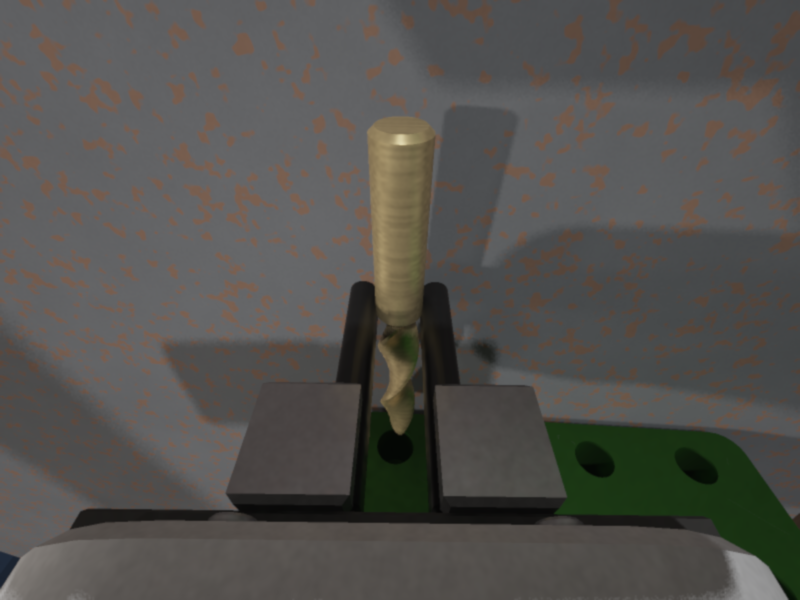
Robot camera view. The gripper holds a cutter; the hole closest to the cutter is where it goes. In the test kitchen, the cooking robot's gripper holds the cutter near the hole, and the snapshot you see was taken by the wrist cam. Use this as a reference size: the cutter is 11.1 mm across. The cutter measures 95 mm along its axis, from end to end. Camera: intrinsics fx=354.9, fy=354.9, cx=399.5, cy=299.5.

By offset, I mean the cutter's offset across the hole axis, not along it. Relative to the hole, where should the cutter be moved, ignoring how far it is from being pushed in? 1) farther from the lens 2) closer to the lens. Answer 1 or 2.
2
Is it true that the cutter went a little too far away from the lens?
Yes
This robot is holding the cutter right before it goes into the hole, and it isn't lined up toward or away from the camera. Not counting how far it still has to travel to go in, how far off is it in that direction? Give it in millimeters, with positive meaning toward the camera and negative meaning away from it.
-3 mm
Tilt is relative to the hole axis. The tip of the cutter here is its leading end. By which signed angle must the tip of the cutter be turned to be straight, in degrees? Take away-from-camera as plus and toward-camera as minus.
-3.1°
